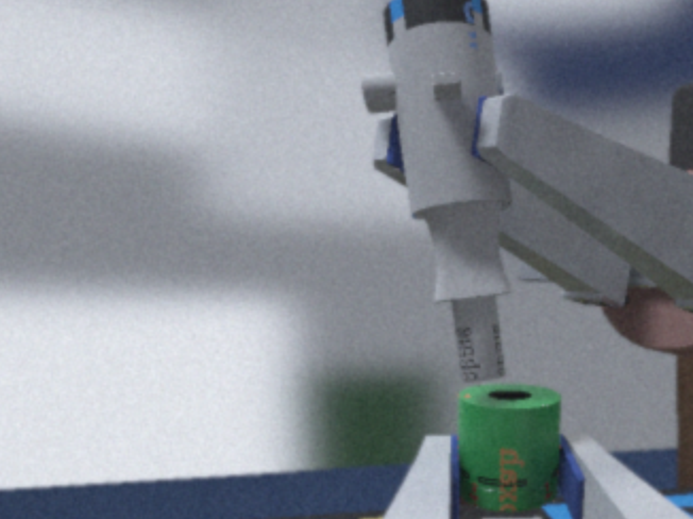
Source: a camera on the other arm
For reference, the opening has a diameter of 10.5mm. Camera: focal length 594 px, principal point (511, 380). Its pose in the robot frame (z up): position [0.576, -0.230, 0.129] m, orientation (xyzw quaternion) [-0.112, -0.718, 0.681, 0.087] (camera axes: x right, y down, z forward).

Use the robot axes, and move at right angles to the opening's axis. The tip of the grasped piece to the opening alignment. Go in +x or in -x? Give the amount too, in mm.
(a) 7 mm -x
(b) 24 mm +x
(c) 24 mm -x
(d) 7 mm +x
a

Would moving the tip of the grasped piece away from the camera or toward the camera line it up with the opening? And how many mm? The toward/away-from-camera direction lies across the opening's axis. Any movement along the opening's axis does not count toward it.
away, 6 mm

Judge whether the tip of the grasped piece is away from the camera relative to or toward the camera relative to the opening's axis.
toward

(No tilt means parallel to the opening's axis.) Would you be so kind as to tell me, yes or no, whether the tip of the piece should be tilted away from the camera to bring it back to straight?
Yes

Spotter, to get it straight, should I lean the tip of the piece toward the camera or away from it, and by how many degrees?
Away from the camera, 6°

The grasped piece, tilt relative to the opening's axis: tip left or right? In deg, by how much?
right, 8 degrees

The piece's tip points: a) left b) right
b

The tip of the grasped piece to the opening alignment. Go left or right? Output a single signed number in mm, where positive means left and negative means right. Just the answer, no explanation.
-6

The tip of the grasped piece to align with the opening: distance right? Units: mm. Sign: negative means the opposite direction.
6

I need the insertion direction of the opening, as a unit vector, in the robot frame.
[0.00, -0.17, -0.99]

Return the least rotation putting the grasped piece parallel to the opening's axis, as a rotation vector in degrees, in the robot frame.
[-8, -6, 1]

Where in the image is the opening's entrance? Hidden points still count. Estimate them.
(509, 394)

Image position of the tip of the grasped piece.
(483, 378)

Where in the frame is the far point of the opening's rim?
(509, 389)

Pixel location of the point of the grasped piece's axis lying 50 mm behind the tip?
(453, 147)

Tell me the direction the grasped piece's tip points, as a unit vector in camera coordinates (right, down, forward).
[0.12, 0.99, 0.11]

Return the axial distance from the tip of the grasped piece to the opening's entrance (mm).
5 mm

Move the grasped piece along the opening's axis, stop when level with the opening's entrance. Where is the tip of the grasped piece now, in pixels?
(483, 401)
